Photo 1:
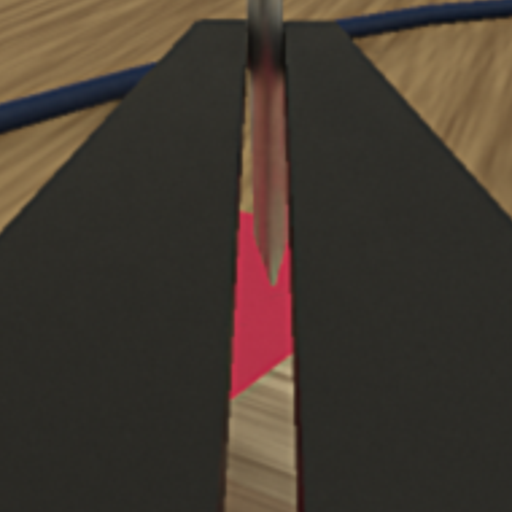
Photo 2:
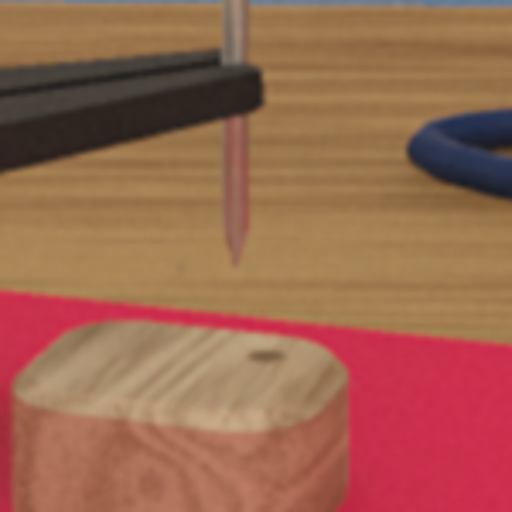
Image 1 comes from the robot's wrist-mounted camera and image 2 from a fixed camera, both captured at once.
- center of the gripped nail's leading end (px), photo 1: [272, 284]
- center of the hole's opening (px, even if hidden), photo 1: [383, 356]
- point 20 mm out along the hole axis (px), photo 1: [391, 150]
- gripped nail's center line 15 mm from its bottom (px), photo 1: [268, 125]
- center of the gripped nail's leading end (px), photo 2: [236, 266]
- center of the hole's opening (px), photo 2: [266, 356]
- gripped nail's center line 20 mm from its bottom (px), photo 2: [235, 96]
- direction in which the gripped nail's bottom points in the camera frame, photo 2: [0.00, 1.00, 0.08]
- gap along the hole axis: 7 mm
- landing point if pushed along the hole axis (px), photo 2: [235, 328]
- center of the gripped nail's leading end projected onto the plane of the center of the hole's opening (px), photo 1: [271, 359]
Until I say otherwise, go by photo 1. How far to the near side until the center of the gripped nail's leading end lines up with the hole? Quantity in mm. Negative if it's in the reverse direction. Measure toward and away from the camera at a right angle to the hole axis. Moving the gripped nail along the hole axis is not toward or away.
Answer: -2
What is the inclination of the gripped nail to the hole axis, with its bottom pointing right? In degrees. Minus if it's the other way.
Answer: 2
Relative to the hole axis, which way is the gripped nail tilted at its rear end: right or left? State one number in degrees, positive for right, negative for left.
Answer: -2
